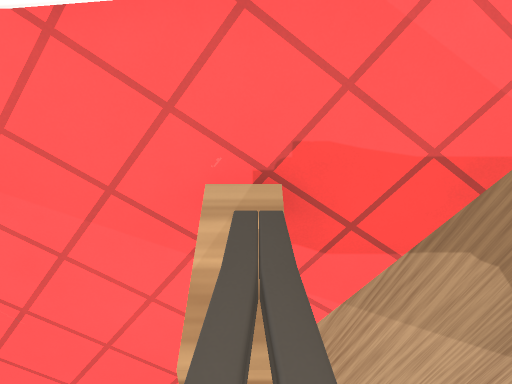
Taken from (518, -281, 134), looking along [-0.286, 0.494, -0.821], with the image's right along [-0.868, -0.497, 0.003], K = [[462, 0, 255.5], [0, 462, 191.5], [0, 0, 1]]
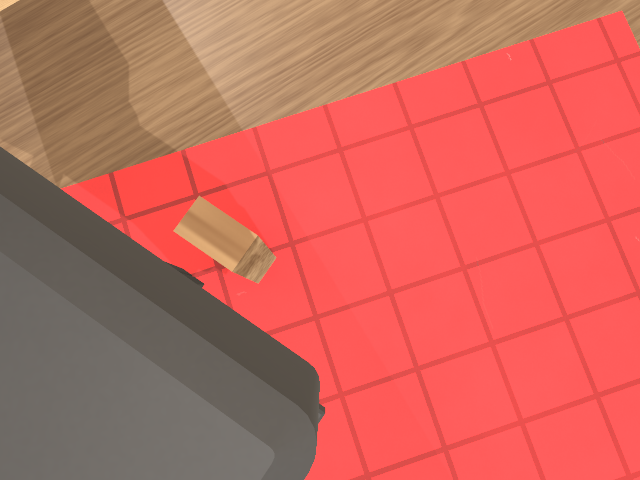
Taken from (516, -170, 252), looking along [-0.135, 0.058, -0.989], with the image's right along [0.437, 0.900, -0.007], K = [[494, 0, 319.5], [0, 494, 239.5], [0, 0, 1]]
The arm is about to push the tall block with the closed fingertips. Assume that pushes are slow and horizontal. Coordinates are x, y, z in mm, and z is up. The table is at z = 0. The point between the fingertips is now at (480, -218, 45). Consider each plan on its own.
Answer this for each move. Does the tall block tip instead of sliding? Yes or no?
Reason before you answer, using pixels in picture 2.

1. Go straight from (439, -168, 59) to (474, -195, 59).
Center of mass: (233, 246)
Path: (247, 140) to (221, 246)
The push is 59 mm up, and the edge of the base is 9 mm past the center of mass.
Tipping takes table friction over about 0.2, and most tables have more.
Answer: Yes

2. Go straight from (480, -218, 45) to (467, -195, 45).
Center of mass: (233, 246)
Path: (185, 286) to (222, 235)
The push is 45 mm up, and the edge of the base is 9 mm past the center of mass.
Tipping takes table friction over about 0.2, and most tables have more.
Answer: Yes
